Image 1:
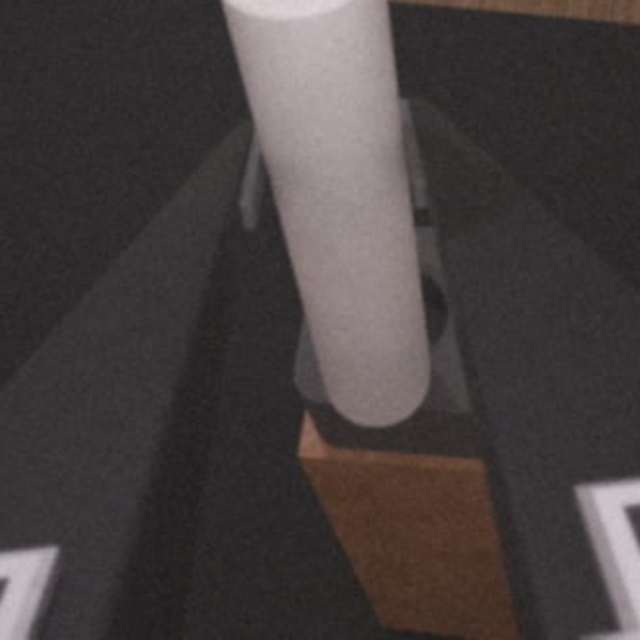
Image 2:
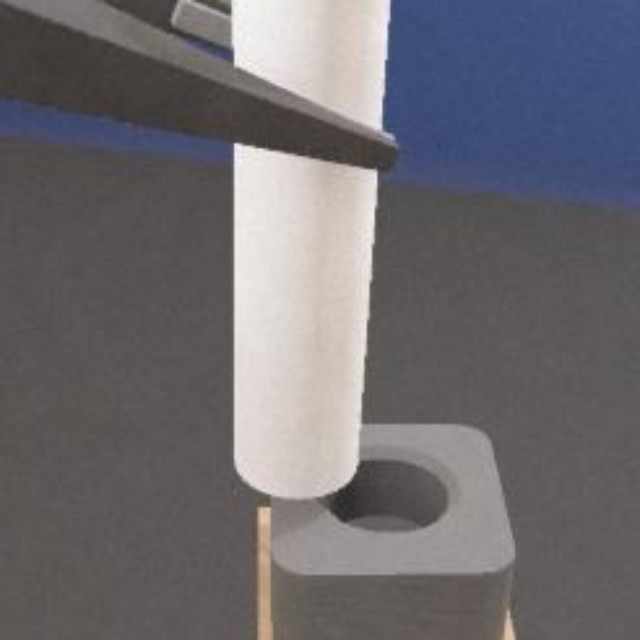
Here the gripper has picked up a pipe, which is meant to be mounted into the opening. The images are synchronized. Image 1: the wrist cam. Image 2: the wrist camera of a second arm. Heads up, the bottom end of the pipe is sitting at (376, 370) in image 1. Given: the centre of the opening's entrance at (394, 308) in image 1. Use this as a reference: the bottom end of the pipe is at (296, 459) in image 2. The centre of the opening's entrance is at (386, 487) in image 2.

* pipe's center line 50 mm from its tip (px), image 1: (349, 227)
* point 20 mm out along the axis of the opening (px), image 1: (380, 259)
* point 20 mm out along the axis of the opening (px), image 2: (391, 397)
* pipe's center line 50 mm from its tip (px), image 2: (304, 218)
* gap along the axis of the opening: 5.3 mm
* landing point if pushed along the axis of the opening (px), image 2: (296, 482)
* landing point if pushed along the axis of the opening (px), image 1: (380, 383)

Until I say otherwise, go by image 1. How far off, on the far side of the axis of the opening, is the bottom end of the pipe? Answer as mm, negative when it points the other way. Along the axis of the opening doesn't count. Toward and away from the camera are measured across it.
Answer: -15.1

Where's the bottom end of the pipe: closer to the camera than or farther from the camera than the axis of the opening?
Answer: closer

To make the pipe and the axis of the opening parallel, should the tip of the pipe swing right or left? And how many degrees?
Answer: right, 4 degrees

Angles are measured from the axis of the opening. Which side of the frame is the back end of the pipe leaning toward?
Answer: Right

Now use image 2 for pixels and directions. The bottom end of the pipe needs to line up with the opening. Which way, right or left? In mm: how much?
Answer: right, 17.0 mm

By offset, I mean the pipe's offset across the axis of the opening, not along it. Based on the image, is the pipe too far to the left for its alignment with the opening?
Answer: Yes
